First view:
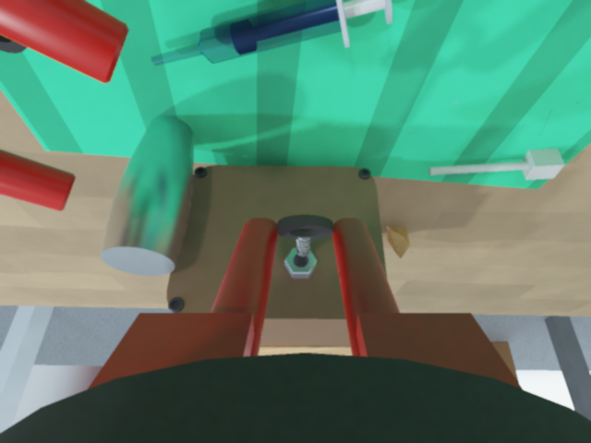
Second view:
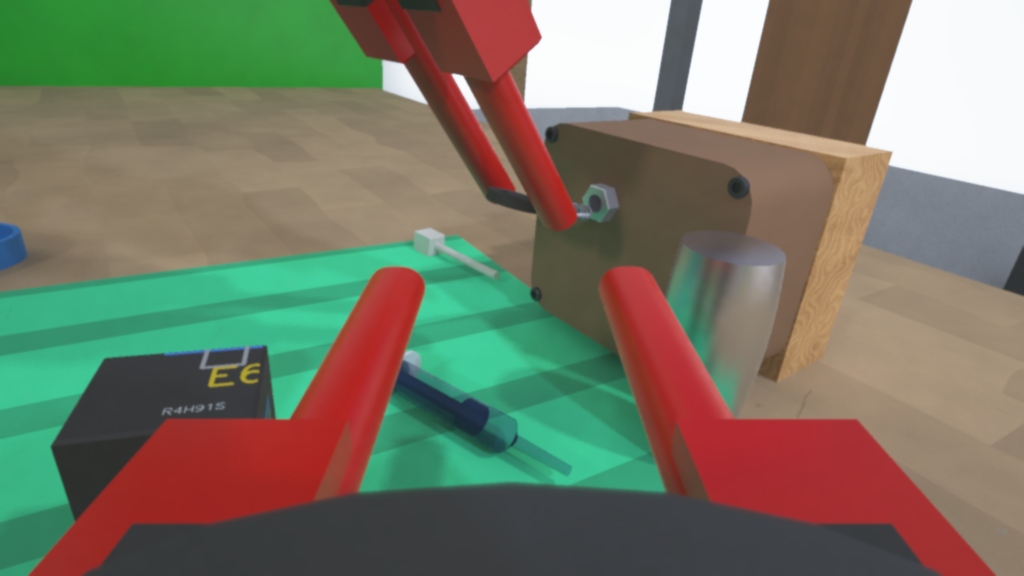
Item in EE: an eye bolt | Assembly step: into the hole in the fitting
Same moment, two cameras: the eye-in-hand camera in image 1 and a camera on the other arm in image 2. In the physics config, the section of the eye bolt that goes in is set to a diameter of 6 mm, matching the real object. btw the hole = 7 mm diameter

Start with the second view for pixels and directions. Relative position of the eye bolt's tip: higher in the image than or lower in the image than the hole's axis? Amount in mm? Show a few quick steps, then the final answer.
Tip at (585, 213), hole at (594, 203)
Gap along the axis ≈ 3.0 mm
Pushed straight in, it lands at (591, 212)
Its miss has a component of 7.9 px toward the bottom of the picture
Scale that way ≈ 2.7 px/mm
Offset = 7.9 / 2.7 = 2.9 mm
So: 2.9 mm lower
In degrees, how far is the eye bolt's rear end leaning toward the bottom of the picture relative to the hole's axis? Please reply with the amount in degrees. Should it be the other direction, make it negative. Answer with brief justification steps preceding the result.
Tip at (585, 213)
30 mm back along its center line: (525, 202)
If it were straight, that would be at (522, 224)
The difference has a component of 20.9 px toward the top of the picture
At about 2.97 px/mm, that's 20.9 / 2.97 = 7.0 mm
Its rear end leans asin(7.0 / 30) = 13° that way, so its tip points toward the bottom of the picture
So: -13
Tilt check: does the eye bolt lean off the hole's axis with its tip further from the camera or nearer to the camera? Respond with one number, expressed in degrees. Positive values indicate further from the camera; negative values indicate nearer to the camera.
5
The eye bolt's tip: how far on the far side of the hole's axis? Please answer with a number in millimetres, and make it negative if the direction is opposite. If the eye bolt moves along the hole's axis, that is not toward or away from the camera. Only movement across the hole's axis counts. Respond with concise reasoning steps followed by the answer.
The second view: tip at (585, 213), hole at (594, 203)
The first view: tip at (303, 249), hole at (300, 260)
Let g be the gap along the axis, d the offset away from the second view's camera, and s the offset downward in the second view
s ≈ 2.9 mm
In the second view it looks 3.7 mm out along the axis: 0.71 g + 0.7 d - 0.01 s = 3.7
In the first view it looks 1.0 mm across the axis (right is positive): 0.92 d - 0.38 s = 1.0
Solving: g = 3.0 mm, d = 2.3 mm
So: 2.3
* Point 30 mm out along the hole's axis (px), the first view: (301, 225)
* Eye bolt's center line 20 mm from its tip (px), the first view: (304, 238)
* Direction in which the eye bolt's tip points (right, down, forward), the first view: [-0.02, 0.26, 0.96]
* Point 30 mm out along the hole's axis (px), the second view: (532, 213)
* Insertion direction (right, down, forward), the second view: [0.80, -0.20, 0.57]
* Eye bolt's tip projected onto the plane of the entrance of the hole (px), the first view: (303, 252)
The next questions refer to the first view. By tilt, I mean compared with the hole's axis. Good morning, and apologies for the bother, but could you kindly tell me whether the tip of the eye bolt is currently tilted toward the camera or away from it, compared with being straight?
Away
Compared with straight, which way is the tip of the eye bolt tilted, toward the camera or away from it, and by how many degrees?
Away from the camera, 14°
